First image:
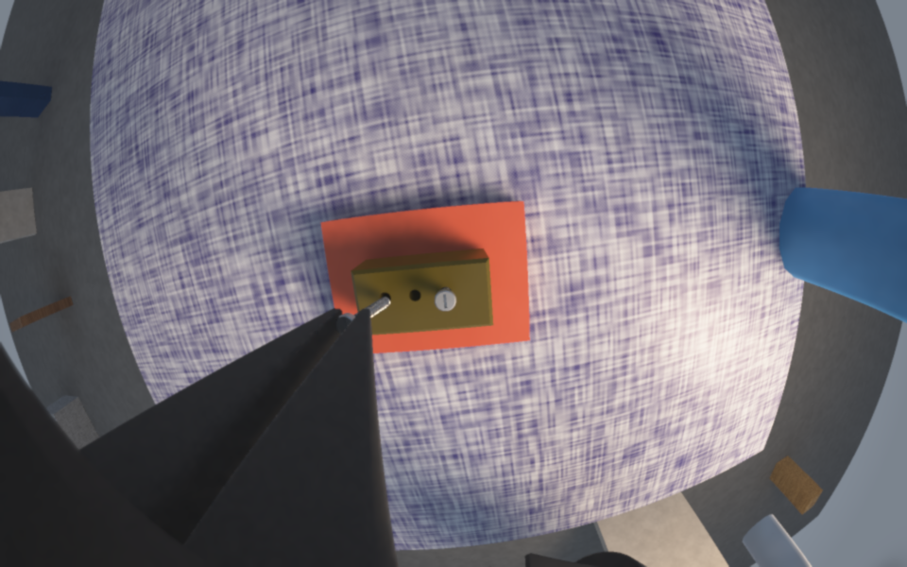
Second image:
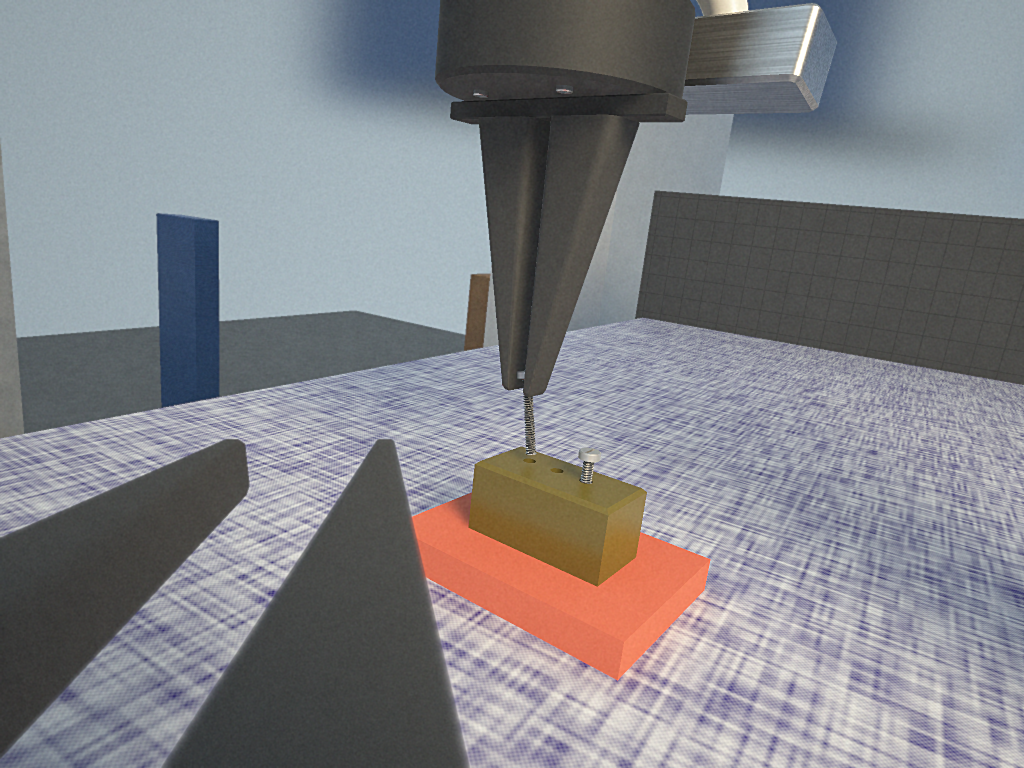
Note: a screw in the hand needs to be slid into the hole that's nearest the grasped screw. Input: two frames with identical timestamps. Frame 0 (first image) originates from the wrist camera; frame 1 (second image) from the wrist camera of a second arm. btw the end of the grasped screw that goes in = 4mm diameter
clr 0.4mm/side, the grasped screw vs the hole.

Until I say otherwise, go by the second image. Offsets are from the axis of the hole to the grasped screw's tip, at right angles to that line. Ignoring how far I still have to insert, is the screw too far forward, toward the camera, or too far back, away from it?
It's too far forward.

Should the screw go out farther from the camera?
Yes

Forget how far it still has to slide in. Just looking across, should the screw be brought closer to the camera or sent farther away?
farther away

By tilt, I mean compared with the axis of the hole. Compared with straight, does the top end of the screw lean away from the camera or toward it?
away

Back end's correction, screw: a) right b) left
a

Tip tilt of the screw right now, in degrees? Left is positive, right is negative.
-9°

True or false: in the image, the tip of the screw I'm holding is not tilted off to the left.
True
